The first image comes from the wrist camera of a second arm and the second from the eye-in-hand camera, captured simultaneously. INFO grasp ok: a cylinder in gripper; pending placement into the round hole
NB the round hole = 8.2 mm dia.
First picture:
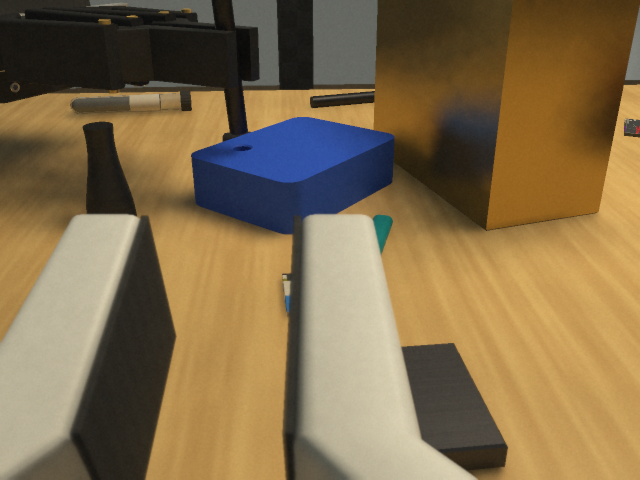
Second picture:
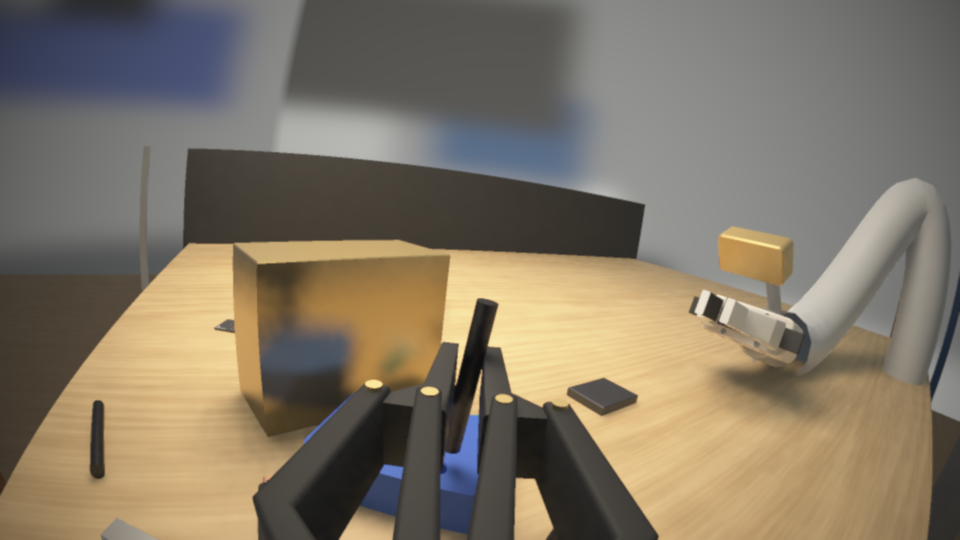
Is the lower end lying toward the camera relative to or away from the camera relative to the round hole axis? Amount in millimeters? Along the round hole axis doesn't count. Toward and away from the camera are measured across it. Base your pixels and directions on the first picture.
Toward, 5 mm
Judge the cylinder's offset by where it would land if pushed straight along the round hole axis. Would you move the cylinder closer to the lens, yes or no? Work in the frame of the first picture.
No
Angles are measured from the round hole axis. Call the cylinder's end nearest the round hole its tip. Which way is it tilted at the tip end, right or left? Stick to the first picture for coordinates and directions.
right
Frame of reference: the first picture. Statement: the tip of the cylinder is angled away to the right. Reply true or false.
true
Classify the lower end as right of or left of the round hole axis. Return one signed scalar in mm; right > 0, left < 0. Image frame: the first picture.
-1
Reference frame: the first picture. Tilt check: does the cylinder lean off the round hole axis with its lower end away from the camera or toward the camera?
Away
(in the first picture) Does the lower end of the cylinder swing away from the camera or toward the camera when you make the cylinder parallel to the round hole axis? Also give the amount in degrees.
Toward, 5.4°
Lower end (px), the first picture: [238, 131]
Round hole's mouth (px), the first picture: [241, 147]
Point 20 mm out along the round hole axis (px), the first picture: [239, 102]
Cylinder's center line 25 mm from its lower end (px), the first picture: [231, 73]
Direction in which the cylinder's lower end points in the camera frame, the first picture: [0.05, 0.85, 0.52]
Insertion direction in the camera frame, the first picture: [0.00, 0.90, 0.43]
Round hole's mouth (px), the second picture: [437, 467]
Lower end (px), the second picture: [450, 448]
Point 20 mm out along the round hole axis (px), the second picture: [440, 426]
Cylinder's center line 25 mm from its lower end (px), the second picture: [464, 394]
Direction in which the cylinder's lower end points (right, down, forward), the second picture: [-0.24, 0.95, 0.20]
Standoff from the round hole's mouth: 9 mm
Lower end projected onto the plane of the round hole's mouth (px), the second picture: [449, 465]
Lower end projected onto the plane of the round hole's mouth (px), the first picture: [240, 151]
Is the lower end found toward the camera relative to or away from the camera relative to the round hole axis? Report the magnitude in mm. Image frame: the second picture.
Away, 2 mm
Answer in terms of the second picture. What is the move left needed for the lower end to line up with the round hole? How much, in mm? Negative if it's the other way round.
5
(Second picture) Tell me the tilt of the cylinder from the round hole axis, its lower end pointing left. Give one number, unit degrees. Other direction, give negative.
6.6
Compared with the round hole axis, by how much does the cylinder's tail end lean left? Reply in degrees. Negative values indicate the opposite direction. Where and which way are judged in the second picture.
-6.6
